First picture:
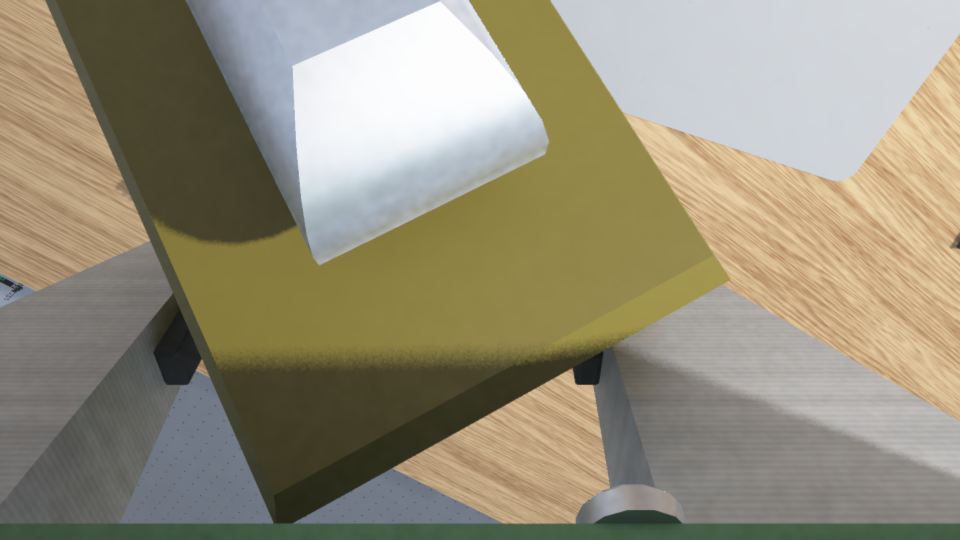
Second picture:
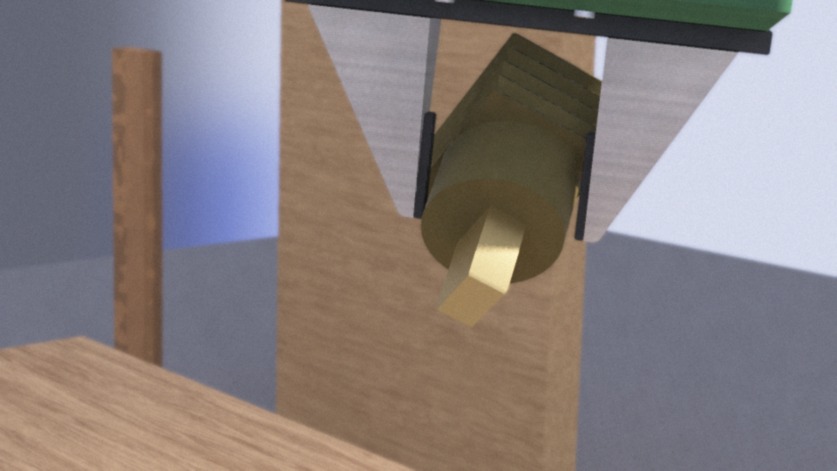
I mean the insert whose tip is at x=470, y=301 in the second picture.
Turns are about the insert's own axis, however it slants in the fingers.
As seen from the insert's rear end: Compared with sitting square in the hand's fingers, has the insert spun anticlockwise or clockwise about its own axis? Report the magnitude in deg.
28.4 degrees anticlockwise

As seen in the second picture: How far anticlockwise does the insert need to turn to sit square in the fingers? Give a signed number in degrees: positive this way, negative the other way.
+28.4

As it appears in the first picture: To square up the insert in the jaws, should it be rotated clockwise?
Yes

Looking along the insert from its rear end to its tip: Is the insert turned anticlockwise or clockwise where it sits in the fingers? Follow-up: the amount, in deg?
28.4 degrees anticlockwise
